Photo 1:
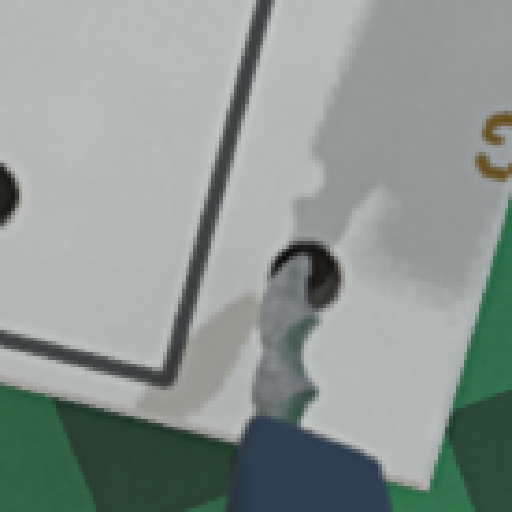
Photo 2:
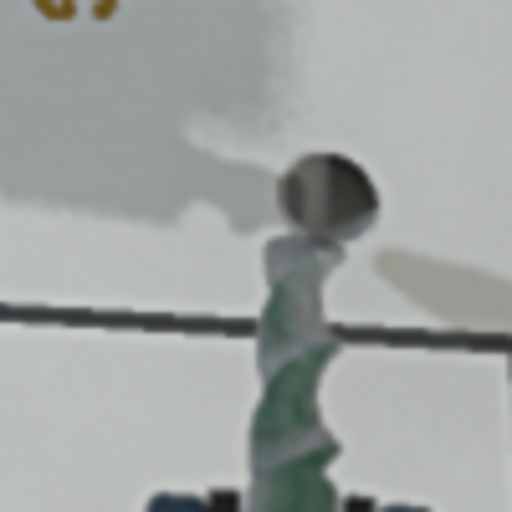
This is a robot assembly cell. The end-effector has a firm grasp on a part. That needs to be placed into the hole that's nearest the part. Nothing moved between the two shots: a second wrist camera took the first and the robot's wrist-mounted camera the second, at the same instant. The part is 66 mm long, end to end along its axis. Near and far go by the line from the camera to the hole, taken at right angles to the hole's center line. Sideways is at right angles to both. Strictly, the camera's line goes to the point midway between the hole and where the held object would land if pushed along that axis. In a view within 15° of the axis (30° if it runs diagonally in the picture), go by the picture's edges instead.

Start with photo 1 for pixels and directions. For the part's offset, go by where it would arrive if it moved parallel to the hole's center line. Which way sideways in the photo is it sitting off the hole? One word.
left

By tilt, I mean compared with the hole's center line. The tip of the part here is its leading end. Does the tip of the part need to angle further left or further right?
Further left

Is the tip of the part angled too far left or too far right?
Too far right

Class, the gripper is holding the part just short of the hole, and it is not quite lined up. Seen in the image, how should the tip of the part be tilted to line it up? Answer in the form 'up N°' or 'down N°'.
down 17°

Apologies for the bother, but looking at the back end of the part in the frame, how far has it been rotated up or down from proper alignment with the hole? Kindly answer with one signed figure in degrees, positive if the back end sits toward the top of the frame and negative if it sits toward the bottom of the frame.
-17°

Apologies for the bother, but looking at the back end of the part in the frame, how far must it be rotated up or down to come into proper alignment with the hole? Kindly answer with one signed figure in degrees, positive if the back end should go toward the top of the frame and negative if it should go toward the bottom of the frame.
+17°
